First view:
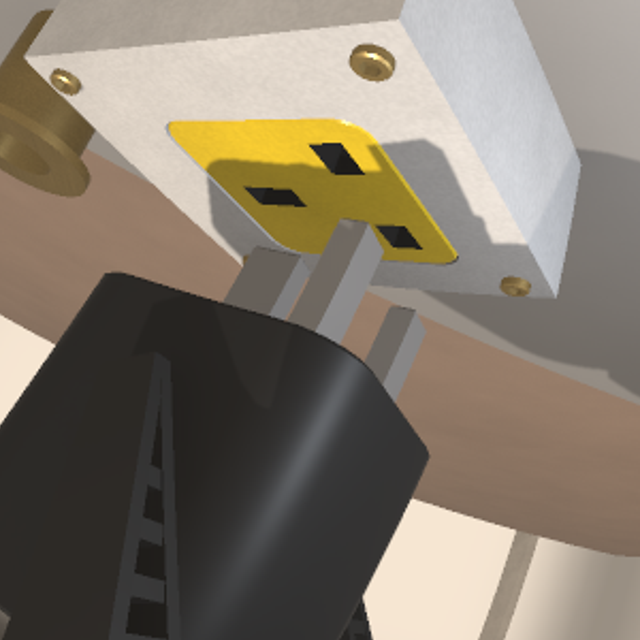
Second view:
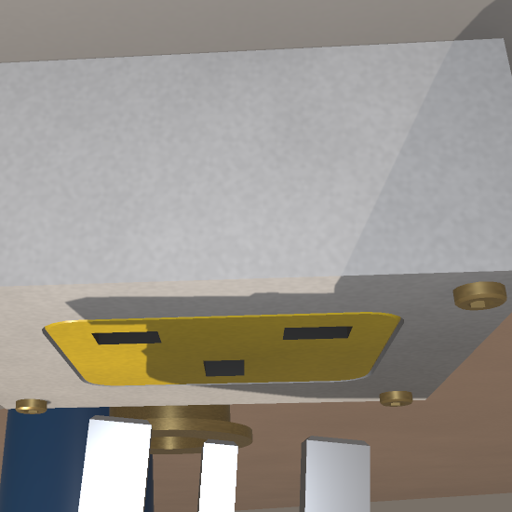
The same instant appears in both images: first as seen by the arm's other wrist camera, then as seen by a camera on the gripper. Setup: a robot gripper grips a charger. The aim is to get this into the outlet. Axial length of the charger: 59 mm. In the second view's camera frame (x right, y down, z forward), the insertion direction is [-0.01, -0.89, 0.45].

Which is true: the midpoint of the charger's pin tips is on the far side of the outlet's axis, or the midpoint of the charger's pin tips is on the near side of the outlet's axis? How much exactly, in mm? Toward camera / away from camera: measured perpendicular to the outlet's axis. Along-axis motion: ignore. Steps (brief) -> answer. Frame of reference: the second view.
The second view: leading end at [222, 437], outlet at [223, 355]
The first view: leading end at [328, 265], outlet at [315, 199]
Let g be the gap along the axis, d the offset away from the second view's camera, and s the offset to the right in the second view
s ≈ -0.4 mm
In the second view it looks 9.1 mm out along the axis: 0.97 g + 0.23 d = 9.1
In the first view it looks 5.1 mm across the axis (right is positive): -0.8 d + 0.6 s = 5.1
Solving: g = 11.0 mm, d = -6.7 mm
=> 6.7 mm to the near side
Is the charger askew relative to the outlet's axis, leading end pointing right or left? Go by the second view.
Right
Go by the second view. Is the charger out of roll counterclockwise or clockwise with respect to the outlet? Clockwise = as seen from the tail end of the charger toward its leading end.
Clockwise
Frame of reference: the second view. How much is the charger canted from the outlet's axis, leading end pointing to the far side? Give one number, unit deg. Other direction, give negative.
-3
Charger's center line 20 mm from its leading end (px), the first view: [262, 389]
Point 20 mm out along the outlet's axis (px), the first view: [267, 318]
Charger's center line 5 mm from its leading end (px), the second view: [219, 484]
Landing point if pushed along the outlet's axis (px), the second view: [219, 342]
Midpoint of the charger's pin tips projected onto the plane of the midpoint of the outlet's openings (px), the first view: [352, 199]
